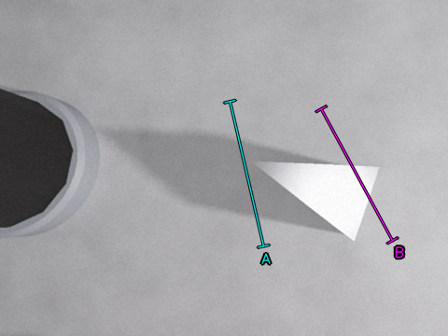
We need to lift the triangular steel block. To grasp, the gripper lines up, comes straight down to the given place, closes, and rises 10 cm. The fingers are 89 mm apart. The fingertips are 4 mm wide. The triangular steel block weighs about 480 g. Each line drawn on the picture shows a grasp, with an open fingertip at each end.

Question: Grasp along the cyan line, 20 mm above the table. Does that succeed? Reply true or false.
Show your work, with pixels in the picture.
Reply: Open fingertips: (230, 101) and (263, 246)
Way in: clear.
Between the pads: nothing. They close 6 mm to the side of it.
Answer: false
